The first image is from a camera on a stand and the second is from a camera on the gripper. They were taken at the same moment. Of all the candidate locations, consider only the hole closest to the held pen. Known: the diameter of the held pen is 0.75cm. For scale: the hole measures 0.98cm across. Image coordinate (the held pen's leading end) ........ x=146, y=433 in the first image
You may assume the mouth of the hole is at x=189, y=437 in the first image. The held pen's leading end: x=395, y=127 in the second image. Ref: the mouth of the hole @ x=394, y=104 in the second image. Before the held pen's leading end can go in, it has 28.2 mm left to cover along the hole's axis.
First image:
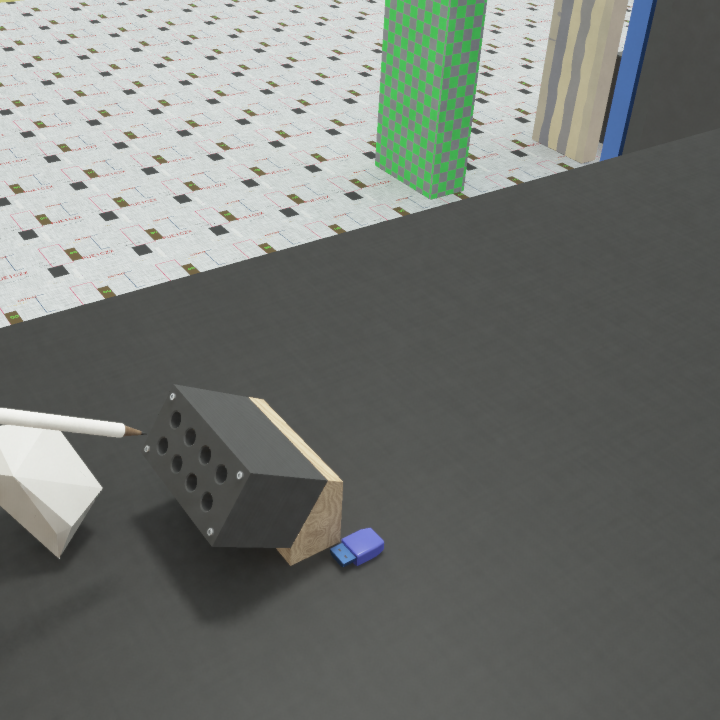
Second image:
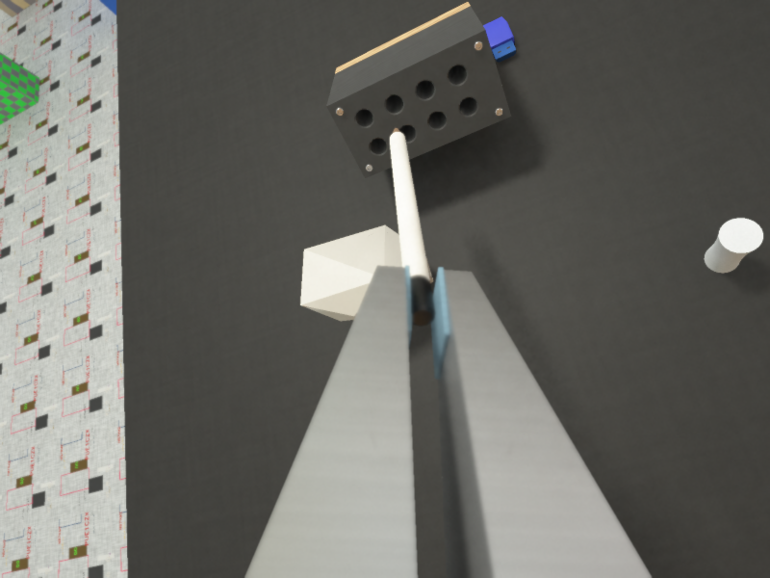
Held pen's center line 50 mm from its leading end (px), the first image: x=66, y=423
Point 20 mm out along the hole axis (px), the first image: x=160, y=433
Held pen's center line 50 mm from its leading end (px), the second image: x=401, y=168
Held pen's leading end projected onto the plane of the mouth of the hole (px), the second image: x=395, y=106
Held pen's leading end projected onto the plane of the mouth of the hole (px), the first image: x=188, y=438
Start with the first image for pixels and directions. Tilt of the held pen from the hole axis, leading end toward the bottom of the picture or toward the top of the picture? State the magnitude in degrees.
0°
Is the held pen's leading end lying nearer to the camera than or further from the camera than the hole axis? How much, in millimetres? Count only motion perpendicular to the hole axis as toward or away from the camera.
Further, 1 mm
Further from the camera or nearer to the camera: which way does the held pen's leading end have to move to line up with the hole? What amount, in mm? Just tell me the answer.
Nearer, 1 mm
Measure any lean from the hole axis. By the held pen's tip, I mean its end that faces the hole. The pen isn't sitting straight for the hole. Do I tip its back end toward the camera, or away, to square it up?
Away
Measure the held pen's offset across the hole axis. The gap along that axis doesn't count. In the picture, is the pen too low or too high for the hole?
It's too low in the picture.
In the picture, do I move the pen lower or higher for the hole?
Move it higher in the picture.
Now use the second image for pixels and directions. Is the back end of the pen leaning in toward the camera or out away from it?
toward
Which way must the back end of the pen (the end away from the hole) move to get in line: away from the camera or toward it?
Away from the camera
